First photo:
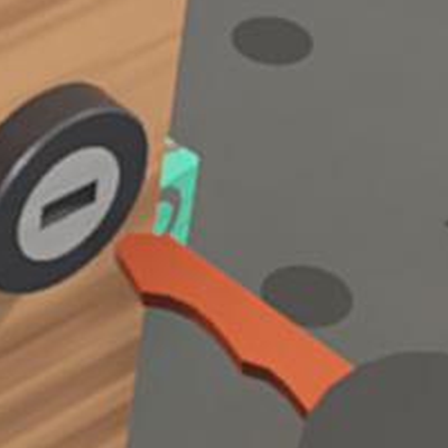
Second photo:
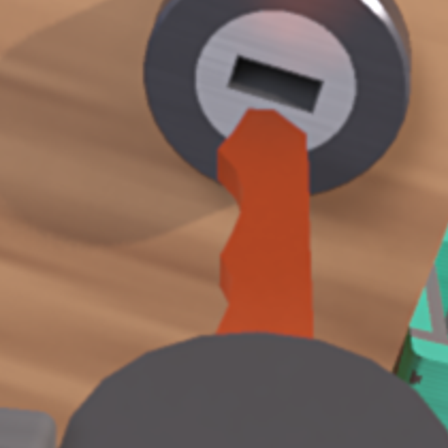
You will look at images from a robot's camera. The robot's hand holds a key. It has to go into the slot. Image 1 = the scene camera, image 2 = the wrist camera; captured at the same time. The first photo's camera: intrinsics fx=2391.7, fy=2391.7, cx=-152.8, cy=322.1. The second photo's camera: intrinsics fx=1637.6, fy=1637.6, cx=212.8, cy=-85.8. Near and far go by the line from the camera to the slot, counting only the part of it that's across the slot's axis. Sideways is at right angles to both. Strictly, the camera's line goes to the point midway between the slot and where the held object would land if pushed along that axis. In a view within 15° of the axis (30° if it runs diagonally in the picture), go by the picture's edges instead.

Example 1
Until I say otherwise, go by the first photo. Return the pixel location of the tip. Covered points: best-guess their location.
(121, 246)
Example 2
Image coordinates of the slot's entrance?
(68, 204)
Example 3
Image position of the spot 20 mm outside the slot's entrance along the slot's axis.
(213, 320)
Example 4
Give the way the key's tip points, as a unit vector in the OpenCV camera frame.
[-0.69, -0.56, 0.46]
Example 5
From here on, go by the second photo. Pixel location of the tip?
(260, 122)
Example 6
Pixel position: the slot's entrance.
(275, 84)
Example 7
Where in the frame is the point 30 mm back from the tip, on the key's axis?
(258, 419)
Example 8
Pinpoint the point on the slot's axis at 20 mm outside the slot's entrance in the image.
(249, 218)
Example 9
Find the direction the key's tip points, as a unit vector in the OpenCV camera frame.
[0.03, -0.46, 0.89]
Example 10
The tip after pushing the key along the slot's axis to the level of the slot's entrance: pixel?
(270, 73)
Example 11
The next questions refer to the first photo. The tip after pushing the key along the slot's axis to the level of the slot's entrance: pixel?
(64, 201)
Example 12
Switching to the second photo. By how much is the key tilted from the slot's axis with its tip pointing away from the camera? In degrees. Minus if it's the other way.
-5
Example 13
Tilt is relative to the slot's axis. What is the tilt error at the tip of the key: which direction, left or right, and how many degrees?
Left, 6°
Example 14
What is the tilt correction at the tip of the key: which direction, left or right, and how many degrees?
Right, 6°
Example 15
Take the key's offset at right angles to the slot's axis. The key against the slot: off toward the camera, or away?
toward the camera
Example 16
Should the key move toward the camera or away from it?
away
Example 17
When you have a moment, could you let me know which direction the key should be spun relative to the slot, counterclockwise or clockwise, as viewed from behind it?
Clockwise
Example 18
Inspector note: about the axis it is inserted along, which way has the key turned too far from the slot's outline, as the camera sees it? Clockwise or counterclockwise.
counterclockwise
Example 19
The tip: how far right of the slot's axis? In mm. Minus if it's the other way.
-1
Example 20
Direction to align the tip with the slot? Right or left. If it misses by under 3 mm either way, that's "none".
none
